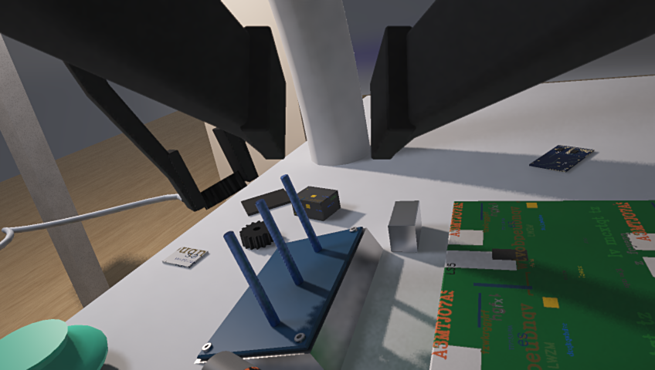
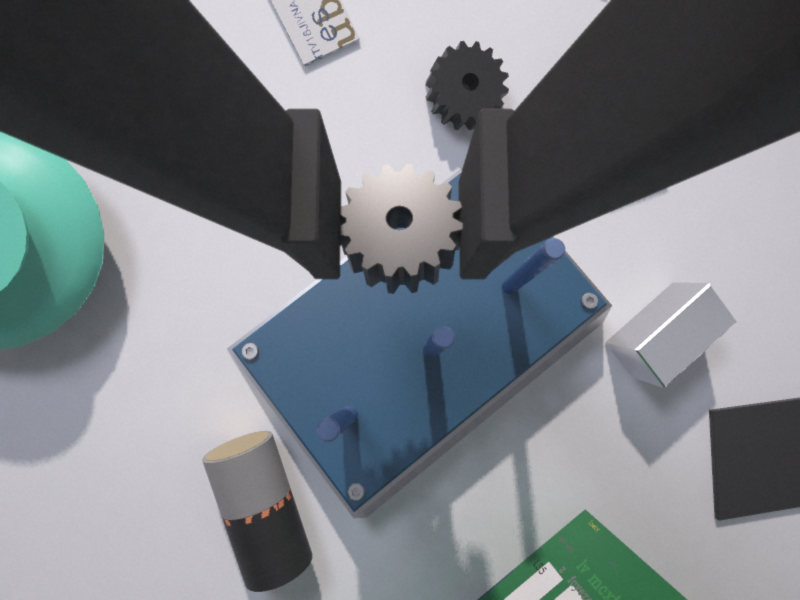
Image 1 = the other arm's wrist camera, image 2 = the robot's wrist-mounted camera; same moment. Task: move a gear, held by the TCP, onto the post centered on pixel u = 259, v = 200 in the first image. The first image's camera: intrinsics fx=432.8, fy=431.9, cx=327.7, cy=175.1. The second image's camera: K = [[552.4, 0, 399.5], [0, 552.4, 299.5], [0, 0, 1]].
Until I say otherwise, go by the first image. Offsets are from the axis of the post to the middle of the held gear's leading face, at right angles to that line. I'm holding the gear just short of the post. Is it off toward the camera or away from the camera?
It's off away from the camera.
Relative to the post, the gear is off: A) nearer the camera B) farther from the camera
B
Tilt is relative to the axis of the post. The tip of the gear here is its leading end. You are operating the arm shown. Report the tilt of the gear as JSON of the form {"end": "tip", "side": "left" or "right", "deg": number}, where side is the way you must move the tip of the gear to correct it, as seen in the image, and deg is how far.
{"end": "tip", "side": "left", "deg": 5}
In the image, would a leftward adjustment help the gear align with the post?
No
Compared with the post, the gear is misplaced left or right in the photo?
Left
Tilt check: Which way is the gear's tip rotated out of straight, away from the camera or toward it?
The tip is rotated 11° toward the camera.
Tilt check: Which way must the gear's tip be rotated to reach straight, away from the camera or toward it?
The tip must be rotated 11° away from the camera.
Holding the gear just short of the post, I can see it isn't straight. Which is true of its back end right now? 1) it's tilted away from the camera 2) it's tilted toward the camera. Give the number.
1
